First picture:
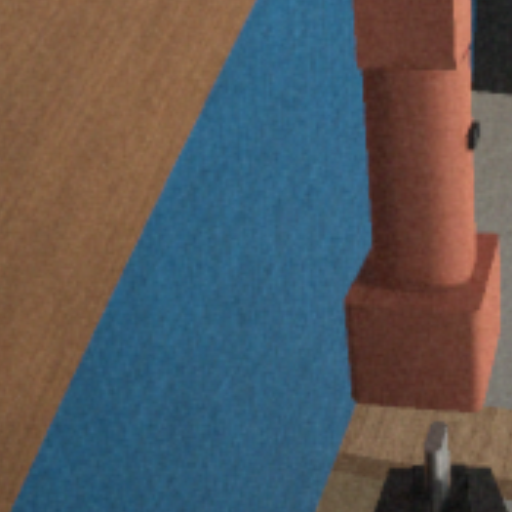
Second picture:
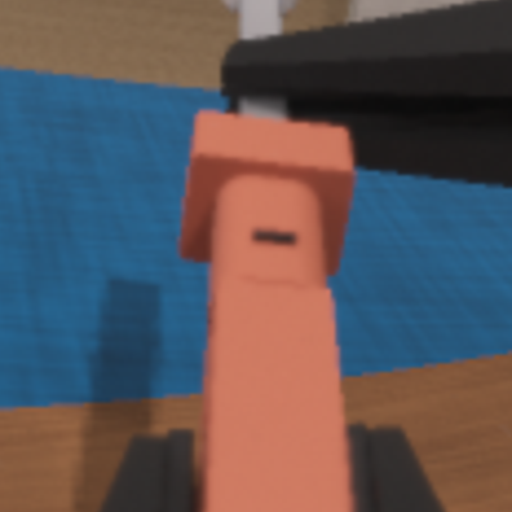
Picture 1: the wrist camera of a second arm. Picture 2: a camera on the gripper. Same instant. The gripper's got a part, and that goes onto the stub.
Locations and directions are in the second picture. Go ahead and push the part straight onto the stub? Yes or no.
Yes. It's lined up and straight, so slide it straight on.
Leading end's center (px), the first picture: [430, 364]
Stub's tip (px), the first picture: [435, 436]
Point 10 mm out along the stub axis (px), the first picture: [432, 366]
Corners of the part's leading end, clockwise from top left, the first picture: [386, 320], [501, 326], [481, 414], [349, 404]
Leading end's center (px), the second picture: [265, 169]
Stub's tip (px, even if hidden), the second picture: [264, 133]
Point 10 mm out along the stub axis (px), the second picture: [265, 167]
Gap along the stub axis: 10 mm
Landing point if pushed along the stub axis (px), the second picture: [264, 135]
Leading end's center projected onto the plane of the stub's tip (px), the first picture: [433, 436]
